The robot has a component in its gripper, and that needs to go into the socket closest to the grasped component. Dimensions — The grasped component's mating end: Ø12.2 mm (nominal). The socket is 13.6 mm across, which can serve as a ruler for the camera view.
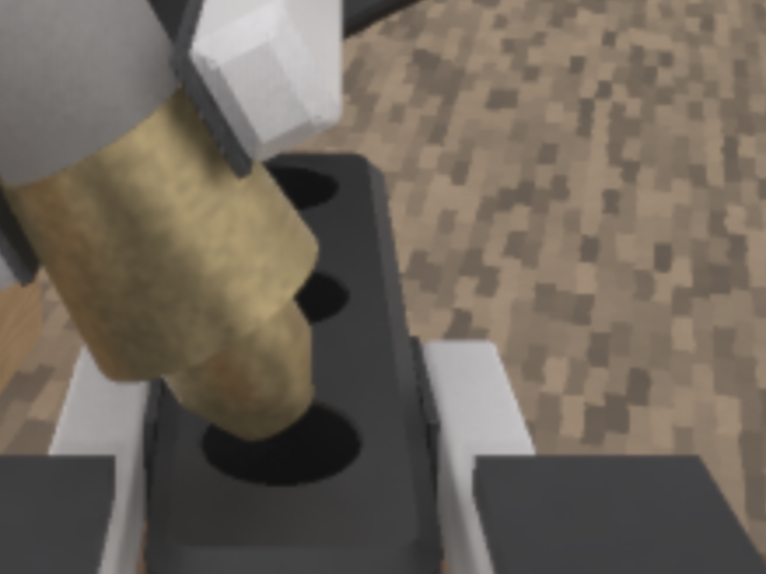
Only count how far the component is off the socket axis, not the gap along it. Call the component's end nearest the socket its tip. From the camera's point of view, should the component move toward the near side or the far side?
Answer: Toward the far side.
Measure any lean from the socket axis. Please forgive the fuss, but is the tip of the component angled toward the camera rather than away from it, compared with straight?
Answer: Yes
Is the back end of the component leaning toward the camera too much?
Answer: No
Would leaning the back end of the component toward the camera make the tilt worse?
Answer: No
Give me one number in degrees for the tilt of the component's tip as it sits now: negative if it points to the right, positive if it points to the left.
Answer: -29°
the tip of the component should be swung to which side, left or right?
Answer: left
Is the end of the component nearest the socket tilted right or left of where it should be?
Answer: right
